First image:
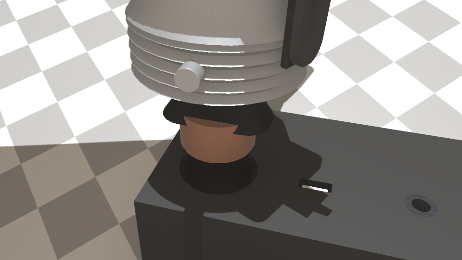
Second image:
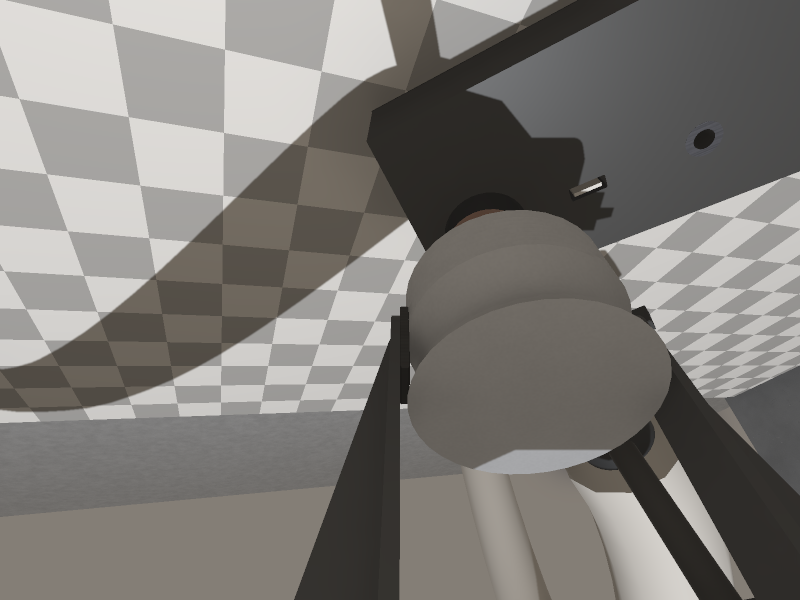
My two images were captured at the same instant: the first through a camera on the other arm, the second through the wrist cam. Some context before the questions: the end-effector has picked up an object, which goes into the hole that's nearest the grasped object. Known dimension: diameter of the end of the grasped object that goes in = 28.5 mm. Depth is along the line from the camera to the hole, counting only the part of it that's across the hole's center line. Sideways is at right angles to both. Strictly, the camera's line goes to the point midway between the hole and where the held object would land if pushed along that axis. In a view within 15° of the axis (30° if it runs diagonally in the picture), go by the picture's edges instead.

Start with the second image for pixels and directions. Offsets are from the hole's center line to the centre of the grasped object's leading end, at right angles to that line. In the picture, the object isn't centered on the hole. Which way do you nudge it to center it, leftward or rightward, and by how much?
Rightward, 1 mm

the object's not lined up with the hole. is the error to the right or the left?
to the left

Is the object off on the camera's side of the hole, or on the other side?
the camera's side

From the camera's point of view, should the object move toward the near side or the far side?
Toward the far side.

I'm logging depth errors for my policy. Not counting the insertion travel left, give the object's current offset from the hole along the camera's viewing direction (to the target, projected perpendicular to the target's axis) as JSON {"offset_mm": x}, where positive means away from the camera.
{"offset_mm": -2}
